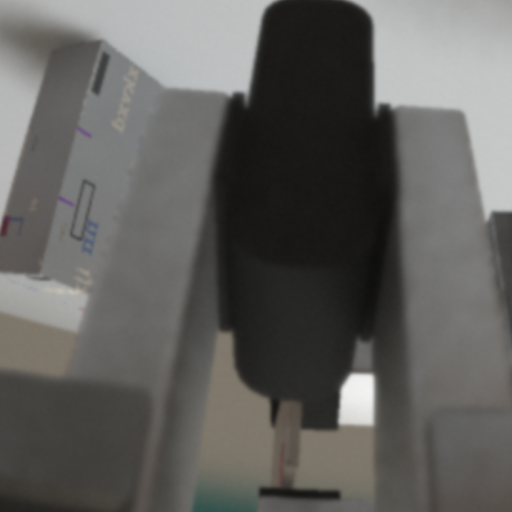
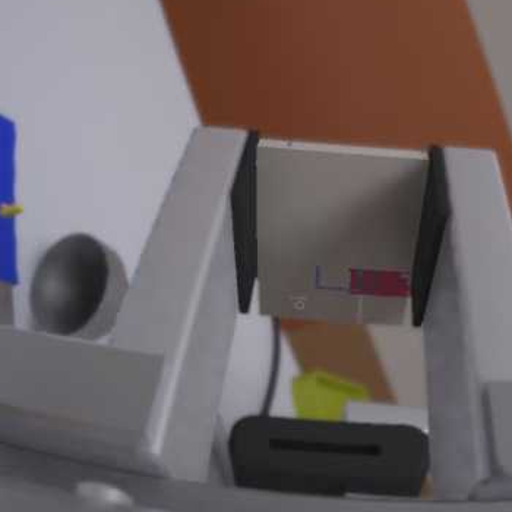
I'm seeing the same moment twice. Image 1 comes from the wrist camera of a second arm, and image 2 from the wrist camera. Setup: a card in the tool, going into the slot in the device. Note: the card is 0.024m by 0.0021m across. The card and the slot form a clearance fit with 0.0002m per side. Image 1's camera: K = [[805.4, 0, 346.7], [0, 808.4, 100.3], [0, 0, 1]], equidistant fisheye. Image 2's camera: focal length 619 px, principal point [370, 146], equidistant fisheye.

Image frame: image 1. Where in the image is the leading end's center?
[296, 406]

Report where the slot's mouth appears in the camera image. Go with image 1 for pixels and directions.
[308, 251]

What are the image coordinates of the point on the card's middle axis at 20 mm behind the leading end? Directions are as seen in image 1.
[282, 453]

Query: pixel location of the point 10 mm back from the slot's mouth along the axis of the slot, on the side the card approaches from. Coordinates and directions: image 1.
[304, 294]

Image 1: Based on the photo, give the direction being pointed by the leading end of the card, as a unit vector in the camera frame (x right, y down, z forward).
[0.18, -0.76, -0.63]

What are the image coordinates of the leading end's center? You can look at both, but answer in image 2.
[331, 318]

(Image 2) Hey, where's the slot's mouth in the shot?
[323, 446]

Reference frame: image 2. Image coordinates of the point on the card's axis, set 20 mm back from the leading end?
[338, 219]

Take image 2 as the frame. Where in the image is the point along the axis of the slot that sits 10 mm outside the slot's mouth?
[325, 423]

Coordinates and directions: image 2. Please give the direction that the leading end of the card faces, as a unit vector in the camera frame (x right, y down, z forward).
[-0.09, 0.88, 0.46]

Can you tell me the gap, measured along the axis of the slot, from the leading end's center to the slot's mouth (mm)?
44.2 mm

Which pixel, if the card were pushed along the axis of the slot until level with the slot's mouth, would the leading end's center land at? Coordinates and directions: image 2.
[323, 446]

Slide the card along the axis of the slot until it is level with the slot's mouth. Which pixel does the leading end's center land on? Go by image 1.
[308, 251]

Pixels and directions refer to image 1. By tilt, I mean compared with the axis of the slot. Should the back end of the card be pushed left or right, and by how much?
Right, 5.6°

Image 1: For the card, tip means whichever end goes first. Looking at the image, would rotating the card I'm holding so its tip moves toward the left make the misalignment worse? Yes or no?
No

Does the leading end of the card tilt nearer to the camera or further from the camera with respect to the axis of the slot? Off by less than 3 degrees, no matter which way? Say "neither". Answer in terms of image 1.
neither

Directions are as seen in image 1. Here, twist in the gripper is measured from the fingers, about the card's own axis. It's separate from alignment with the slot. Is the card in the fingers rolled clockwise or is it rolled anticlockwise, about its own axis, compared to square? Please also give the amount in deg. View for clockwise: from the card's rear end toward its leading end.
0.0 degrees
